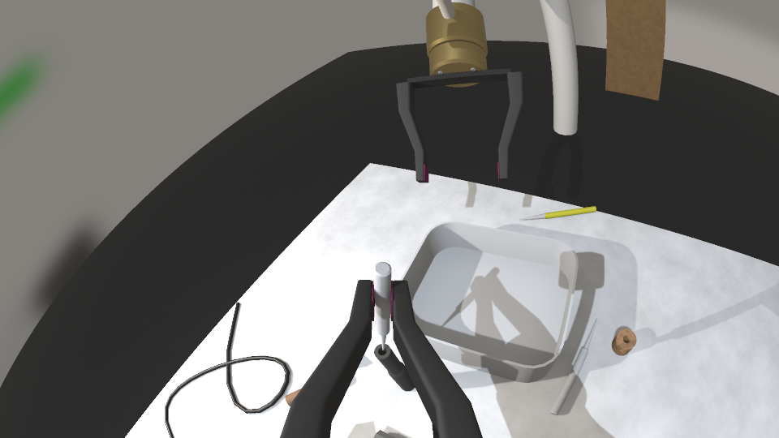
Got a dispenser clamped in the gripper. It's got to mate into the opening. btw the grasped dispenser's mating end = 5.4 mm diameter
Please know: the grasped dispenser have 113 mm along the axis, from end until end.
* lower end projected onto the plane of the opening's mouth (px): (384,350)
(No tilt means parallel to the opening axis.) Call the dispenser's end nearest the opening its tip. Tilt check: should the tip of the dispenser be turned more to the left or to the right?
right
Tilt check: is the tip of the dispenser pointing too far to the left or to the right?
left
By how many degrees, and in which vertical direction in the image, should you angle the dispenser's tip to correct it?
3° down
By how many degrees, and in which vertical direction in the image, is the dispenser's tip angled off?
3° up
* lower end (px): (383,349)
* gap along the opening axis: 2 mm
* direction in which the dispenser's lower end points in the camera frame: [-0.01, 0.69, 0.72]
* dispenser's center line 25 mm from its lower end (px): (383,337)
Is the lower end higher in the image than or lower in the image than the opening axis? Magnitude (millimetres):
1 mm higher
